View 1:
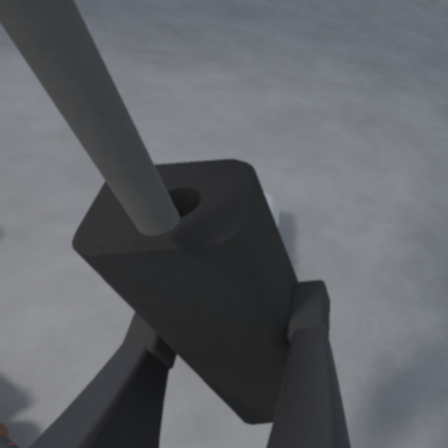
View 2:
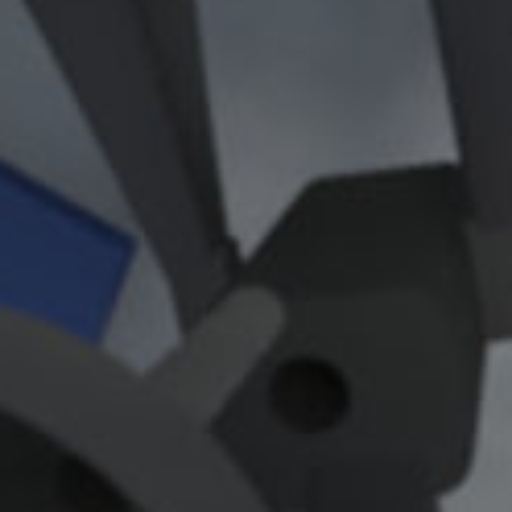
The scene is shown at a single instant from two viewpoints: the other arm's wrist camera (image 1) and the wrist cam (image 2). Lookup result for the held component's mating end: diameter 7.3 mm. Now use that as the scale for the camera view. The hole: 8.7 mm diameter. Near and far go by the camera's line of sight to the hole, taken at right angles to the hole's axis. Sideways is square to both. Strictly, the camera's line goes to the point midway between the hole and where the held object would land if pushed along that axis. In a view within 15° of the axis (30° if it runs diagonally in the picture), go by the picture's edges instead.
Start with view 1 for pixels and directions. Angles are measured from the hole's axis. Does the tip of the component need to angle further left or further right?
Further right

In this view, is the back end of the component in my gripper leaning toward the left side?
No

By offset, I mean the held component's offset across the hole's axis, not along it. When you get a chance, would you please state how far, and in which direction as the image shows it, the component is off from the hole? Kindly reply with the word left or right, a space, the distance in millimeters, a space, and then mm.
left 3.6 mm

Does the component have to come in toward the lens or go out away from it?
out

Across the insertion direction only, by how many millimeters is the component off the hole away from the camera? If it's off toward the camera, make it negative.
-10.3 mm

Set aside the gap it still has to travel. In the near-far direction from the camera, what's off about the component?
It's too near the camera.
